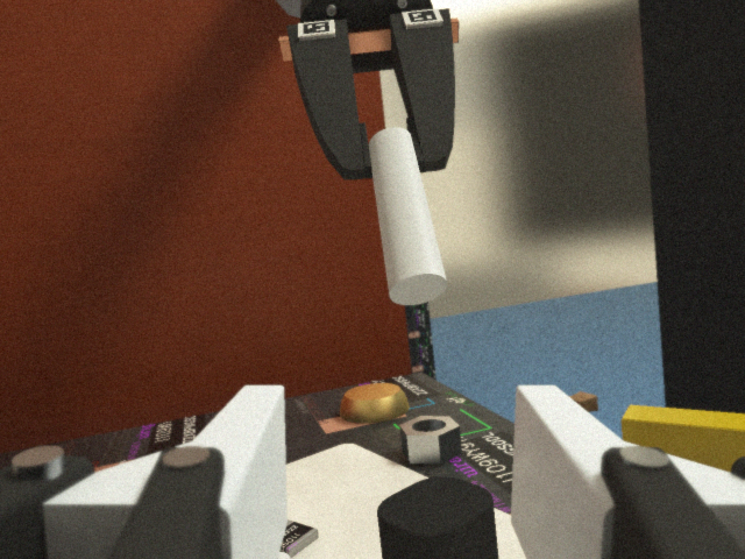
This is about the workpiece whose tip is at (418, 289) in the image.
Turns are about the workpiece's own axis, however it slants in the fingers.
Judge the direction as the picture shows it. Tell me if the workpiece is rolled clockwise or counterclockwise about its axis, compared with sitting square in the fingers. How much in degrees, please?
counterclockwise, 14°
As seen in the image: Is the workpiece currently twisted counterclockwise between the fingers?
yes
